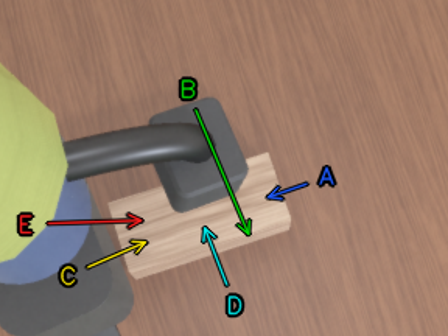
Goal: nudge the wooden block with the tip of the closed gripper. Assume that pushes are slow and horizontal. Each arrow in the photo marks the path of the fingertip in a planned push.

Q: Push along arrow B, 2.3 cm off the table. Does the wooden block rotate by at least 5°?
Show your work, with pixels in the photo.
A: The push goes from (195, 109) to (248, 234).
In the photo, it goes mostly down.
The center of mass is at (201, 216).
The push's line passes right of the center of mass.
Pushing down, right of the center of mass, turns it clockwise.
Answer: Yes.
